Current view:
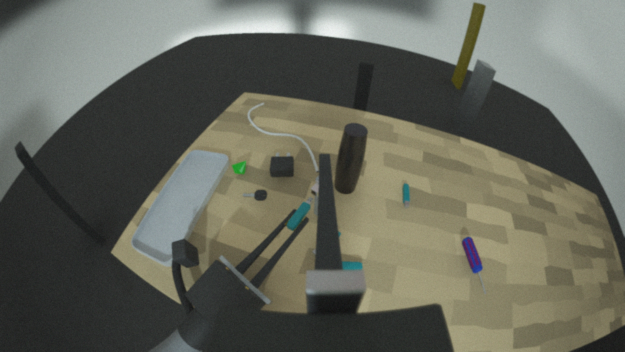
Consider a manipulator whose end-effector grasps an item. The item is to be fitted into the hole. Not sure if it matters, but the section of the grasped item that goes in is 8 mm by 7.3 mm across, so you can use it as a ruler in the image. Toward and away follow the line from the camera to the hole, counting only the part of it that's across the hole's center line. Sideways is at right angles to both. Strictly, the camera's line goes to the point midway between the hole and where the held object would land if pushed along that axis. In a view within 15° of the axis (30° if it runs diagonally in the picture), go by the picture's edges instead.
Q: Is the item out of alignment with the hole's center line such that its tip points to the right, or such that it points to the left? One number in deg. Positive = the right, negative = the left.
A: -7
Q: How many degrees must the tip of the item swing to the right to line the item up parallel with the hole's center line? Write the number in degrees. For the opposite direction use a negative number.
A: +7
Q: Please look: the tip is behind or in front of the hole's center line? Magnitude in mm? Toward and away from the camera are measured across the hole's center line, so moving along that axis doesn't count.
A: Can't tell exactly from this view: probably between 8 mm behind and 20 mm behind. A closer look or another angle would help.
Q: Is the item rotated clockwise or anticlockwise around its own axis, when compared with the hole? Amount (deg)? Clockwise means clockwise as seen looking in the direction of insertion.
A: Can't tell exactly from this view: somewhere between 13° clockwise and 65° anticlockwise. A closer look or another angle would help.
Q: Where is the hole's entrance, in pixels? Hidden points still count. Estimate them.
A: [313, 192]
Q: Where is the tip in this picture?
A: [311, 199]
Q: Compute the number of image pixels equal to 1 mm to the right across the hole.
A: 0.7
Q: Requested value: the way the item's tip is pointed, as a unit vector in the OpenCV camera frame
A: [0.50, -0.63, 0.59]
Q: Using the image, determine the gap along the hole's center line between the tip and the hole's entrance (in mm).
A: 3 mm
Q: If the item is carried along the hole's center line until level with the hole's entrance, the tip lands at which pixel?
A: [312, 197]
